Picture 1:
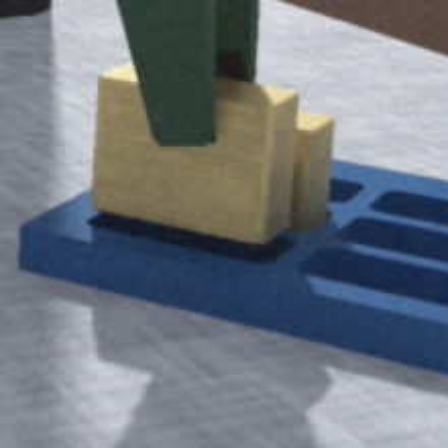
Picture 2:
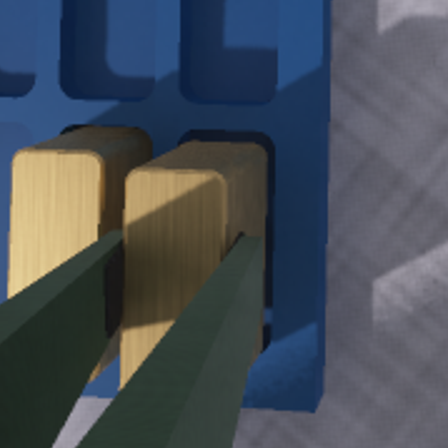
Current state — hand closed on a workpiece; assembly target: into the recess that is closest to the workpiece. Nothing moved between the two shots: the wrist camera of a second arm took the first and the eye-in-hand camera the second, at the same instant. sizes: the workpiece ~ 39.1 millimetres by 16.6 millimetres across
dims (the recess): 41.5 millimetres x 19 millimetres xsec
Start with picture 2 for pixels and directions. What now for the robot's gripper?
It's lined up and straight, so guide it straight in.
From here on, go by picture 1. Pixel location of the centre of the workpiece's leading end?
(188, 217)
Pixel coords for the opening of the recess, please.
(190, 231)
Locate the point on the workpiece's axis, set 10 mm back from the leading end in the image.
(191, 170)
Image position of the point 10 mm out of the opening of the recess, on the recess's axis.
(193, 185)
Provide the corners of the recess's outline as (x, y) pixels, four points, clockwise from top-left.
(80, 223), (120, 201), (301, 239), (268, 266)
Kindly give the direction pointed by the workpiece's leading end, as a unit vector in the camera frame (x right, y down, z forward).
[-0.06, 0.98, 0.17]
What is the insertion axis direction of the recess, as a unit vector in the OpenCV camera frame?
[-0.06, 0.98, 0.17]
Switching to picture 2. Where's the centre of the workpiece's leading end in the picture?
(221, 248)
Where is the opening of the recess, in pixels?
(223, 241)
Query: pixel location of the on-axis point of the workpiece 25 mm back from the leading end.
(178, 288)
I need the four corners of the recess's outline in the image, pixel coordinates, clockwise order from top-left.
(177, 128), (276, 131), (271, 357), (171, 350)
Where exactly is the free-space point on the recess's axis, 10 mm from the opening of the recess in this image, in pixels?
(208, 255)
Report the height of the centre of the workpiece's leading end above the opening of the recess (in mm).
3.1 mm
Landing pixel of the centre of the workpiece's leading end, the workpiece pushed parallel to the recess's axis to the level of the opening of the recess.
(226, 244)
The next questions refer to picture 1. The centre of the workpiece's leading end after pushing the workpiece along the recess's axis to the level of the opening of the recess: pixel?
(187, 232)
